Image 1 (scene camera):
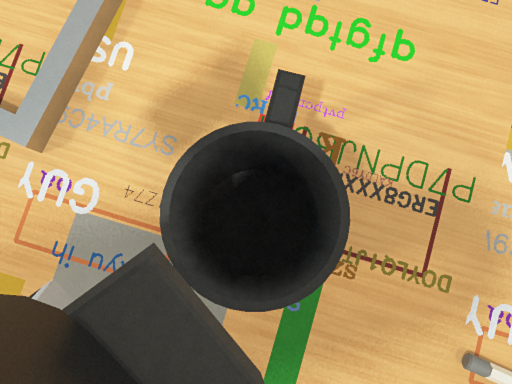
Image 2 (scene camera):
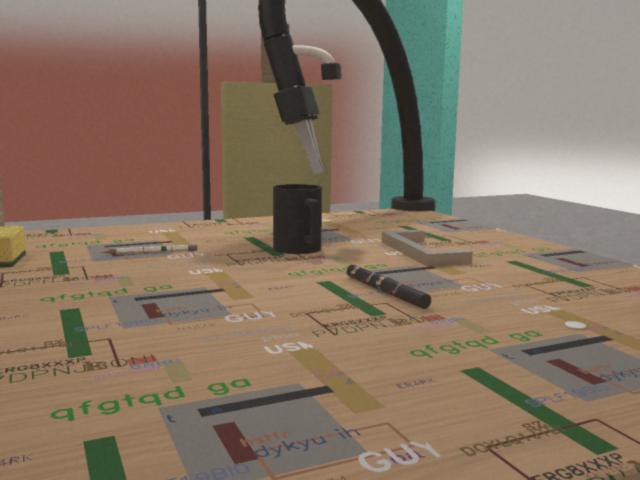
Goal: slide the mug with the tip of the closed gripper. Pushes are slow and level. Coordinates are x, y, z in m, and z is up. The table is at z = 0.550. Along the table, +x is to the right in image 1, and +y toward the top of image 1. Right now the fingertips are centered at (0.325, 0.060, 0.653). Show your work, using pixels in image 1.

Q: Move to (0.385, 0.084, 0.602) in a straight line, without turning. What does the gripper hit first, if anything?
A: Path of the gripper's tip: (50, 305) to (241, 233)
Height above the table: 0.103 m to 0.052 m
After 0.037 m, a finger hits the mug at (176, 270).
Answer: The mug
